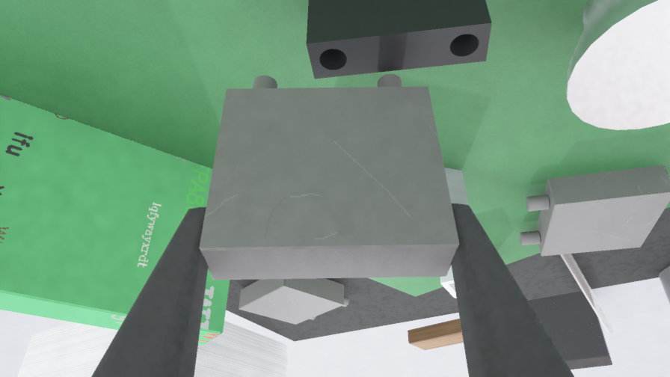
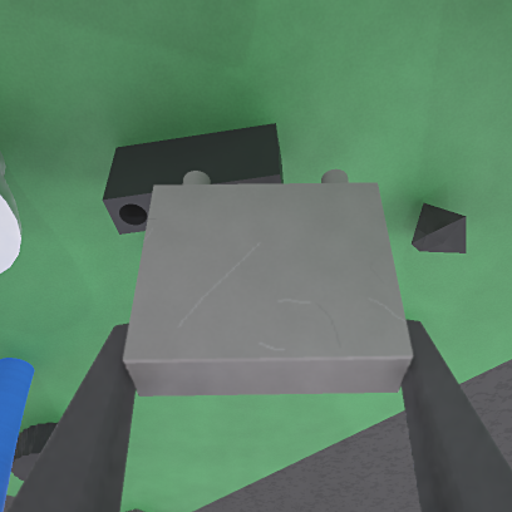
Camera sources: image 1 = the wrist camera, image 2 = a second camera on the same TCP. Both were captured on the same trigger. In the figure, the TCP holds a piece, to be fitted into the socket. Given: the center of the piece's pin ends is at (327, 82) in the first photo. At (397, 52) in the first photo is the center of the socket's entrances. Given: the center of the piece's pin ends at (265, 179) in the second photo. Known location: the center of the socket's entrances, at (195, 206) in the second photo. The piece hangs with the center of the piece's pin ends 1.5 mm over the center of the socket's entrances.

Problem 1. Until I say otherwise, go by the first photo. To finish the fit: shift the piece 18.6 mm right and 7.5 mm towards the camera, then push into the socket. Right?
Not yet. Tilt the piece's tail end 3° away from the camera, pivoting on its leading end. Roll it 8° counterclockwise, as seen from its tail end. Then make that move, and slide it straight in.
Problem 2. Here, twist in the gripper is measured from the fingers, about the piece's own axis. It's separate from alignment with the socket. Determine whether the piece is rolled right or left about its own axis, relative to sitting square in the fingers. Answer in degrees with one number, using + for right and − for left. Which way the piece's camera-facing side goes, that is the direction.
0
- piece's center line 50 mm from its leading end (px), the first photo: (329, 244)
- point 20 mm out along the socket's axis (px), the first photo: (403, 110)
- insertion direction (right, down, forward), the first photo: [0.01, -0.83, 0.56]
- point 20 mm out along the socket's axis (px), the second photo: (191, 261)
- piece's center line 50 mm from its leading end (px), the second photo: (268, 356)
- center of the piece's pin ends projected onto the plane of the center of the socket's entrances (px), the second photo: (265, 175)
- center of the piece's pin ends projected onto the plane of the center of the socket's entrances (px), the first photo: (327, 78)
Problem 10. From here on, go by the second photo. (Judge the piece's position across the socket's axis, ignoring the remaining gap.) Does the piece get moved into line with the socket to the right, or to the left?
left
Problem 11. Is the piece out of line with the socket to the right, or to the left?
right
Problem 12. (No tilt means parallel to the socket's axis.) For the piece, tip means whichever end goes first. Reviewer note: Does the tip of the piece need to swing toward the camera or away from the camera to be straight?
The tip needs to swing 3° away from the camera.
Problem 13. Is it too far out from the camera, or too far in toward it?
Too far in toward the camera, 10.4 mm.
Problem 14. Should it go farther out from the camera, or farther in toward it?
Farther out from the camera, 10.4 mm.
